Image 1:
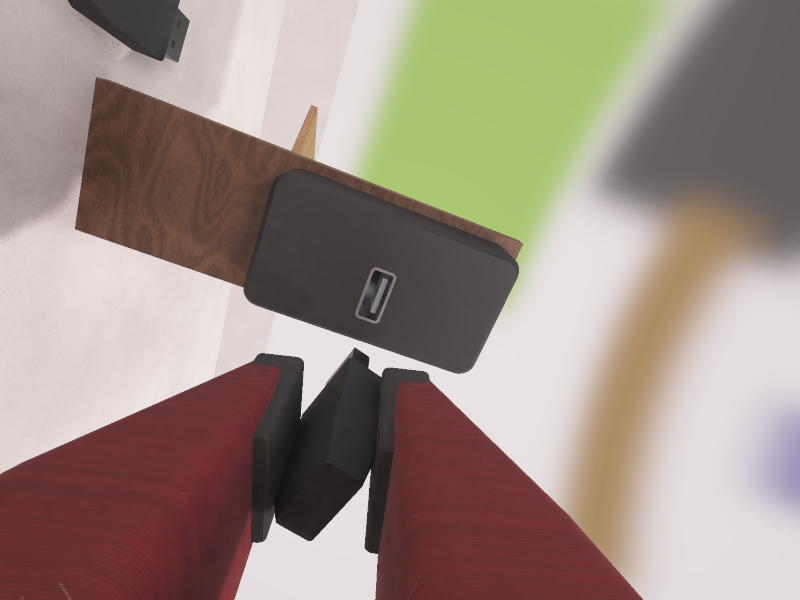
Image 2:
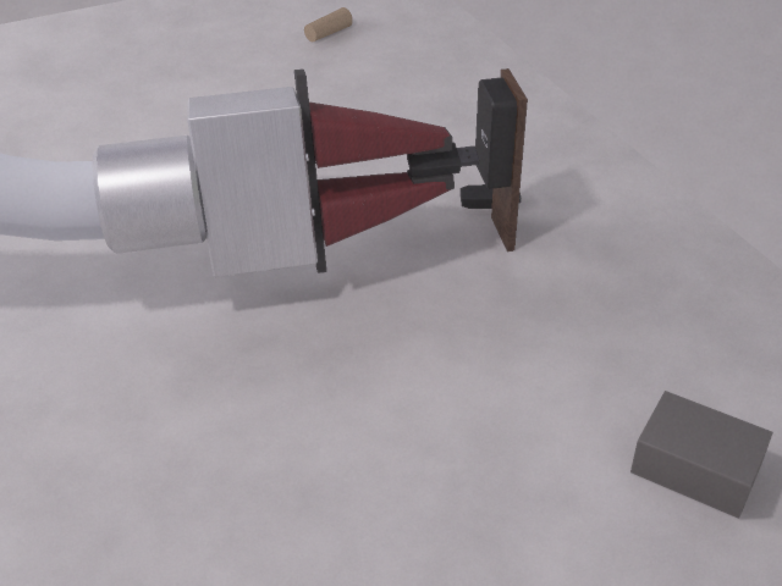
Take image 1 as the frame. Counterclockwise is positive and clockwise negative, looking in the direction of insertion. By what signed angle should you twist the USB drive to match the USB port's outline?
+17°
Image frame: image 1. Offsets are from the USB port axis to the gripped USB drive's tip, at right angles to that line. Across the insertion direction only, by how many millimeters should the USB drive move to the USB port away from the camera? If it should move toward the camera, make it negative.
-16.3 mm
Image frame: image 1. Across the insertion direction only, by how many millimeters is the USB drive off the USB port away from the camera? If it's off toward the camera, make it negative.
+16.3 mm
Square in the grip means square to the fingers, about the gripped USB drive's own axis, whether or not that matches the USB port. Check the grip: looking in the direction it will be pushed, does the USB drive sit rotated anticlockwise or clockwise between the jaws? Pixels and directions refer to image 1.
It sits rotated clockwise between the jaws.
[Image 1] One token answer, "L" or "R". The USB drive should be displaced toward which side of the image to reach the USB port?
R
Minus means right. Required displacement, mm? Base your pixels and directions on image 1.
-3.5 mm
